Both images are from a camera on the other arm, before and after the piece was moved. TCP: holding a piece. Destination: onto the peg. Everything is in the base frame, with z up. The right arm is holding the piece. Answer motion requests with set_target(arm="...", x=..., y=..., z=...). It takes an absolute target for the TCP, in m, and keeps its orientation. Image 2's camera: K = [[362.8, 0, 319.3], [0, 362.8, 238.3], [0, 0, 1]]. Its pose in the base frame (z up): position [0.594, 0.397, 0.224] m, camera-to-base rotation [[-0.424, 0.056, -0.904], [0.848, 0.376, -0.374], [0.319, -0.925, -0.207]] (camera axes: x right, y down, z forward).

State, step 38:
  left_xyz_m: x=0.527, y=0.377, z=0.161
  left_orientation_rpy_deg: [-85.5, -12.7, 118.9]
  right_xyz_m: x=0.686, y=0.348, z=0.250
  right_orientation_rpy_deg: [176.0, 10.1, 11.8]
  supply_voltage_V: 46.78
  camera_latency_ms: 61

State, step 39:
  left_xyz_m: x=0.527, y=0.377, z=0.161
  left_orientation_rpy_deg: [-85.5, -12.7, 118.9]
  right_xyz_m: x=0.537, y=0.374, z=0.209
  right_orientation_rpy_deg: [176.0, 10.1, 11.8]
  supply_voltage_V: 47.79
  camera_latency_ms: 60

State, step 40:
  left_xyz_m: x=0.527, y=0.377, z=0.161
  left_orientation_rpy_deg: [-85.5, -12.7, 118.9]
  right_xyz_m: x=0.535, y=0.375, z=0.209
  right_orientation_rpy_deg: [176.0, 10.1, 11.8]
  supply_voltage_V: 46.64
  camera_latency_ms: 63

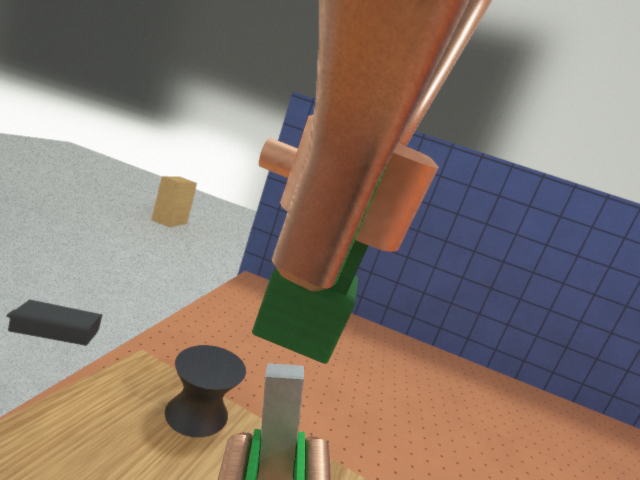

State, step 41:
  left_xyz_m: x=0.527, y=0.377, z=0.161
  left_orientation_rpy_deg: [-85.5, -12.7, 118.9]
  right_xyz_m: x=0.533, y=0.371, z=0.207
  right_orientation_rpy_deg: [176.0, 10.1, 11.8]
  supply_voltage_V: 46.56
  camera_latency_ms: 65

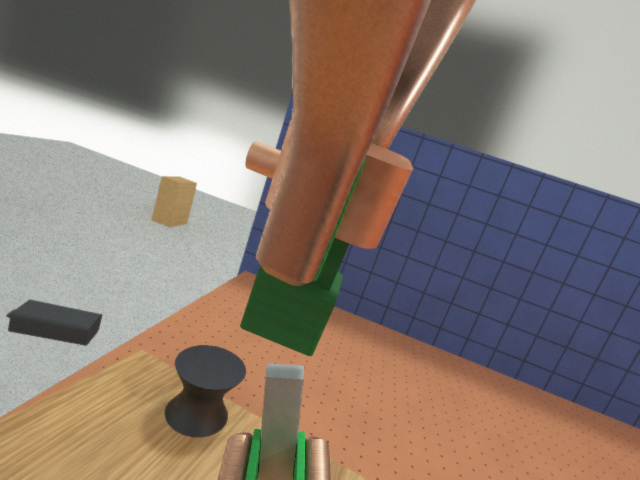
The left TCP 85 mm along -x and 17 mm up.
set_target(arm="left", x=0.442, y=0.377, z=0.178)
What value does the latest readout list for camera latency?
65 ms
